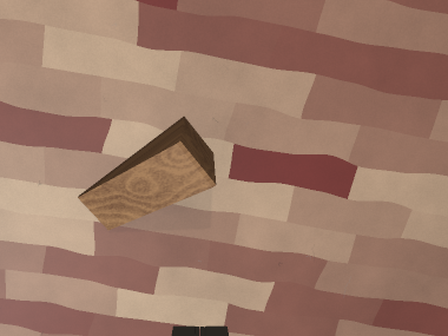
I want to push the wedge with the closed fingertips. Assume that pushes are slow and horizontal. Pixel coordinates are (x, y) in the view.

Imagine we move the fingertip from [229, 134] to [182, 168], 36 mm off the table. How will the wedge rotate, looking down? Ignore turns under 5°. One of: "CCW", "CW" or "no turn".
no turn
